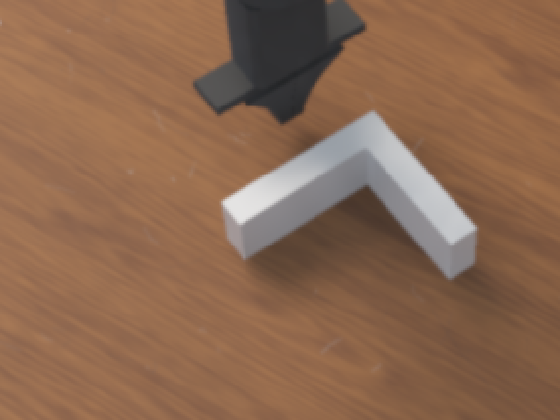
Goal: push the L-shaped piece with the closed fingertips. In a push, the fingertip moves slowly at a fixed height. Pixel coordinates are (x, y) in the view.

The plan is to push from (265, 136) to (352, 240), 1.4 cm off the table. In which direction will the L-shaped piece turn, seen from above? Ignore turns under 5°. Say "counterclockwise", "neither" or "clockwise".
counterclockwise
